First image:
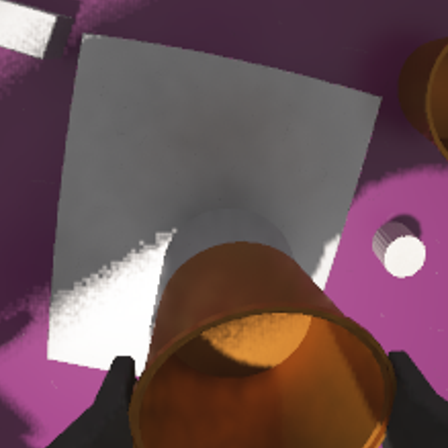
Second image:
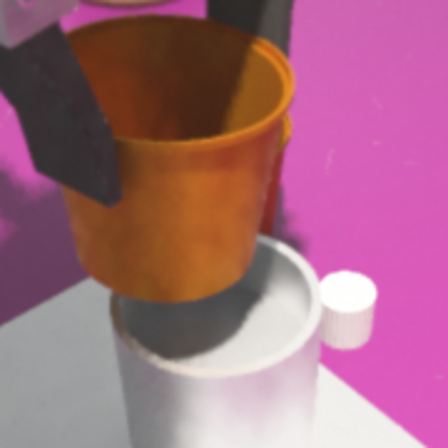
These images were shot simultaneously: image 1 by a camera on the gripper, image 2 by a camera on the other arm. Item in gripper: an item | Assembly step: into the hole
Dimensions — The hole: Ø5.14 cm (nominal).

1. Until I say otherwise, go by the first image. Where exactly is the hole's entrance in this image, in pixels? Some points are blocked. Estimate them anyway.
(234, 344)

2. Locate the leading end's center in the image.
(237, 315)

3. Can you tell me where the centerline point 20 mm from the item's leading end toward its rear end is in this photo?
(247, 352)

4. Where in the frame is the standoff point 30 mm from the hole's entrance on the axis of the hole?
(238, 401)

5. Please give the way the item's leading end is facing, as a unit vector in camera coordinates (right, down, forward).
[-0.10, -0.46, 0.88]

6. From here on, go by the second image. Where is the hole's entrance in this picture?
(216, 297)

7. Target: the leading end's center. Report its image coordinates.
(166, 244)

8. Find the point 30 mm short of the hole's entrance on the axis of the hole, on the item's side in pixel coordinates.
(211, 208)

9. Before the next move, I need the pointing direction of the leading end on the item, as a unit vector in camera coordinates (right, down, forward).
[-0.07, 0.69, 0.72]

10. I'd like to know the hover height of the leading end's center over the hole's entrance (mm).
9.9

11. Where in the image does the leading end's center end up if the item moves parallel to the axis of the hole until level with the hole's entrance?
(168, 272)

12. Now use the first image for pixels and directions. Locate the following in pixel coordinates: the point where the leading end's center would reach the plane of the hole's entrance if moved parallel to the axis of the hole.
(236, 299)

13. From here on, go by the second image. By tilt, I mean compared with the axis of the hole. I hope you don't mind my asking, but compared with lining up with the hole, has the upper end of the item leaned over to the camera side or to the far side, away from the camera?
Far side

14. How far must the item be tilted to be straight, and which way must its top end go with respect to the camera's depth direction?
3 degrees, top end toward the camera

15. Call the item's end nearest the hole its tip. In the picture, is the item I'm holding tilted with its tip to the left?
Yes

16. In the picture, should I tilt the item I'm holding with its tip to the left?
No

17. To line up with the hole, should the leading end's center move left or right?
right

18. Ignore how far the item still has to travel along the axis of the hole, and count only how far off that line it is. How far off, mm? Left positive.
12.3 mm

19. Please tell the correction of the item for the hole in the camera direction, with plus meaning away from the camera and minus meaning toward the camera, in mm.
-11.4 mm

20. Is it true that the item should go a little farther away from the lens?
No
